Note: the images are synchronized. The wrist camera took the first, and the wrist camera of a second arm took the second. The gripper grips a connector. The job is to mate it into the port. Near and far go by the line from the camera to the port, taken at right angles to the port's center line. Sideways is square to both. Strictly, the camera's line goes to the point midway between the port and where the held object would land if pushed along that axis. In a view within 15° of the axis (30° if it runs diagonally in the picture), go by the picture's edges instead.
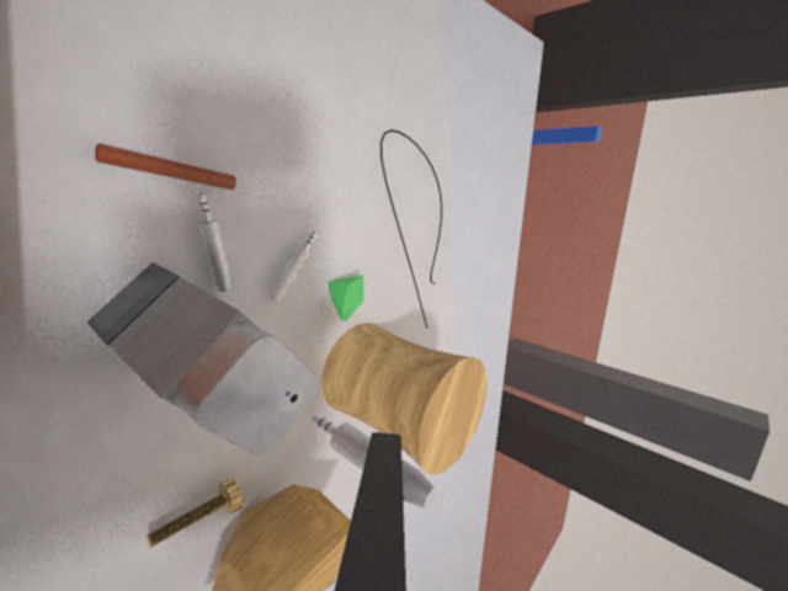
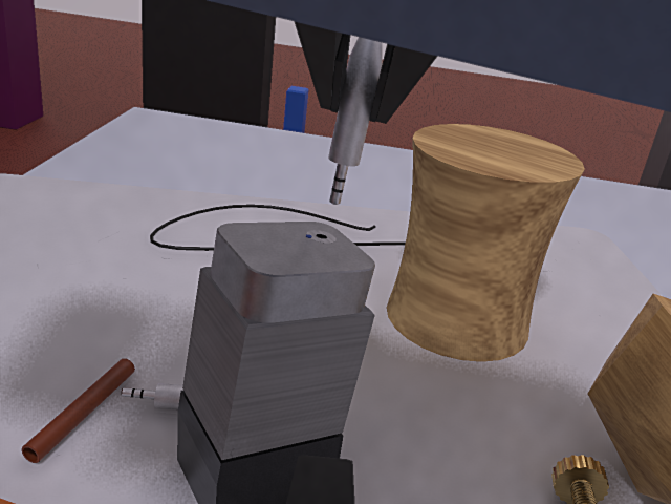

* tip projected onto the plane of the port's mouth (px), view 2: (326, 238)
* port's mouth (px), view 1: (294, 398)
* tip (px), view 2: (334, 203)
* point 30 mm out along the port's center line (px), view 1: (349, 437)
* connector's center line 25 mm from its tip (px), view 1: (363, 451)
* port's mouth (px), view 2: (321, 236)
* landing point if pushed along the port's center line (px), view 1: (293, 402)
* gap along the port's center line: 1.20 cm
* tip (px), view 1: (314, 416)
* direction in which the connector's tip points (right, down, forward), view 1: [-0.78, -0.27, 0.57]
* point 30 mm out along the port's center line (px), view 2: (341, 146)
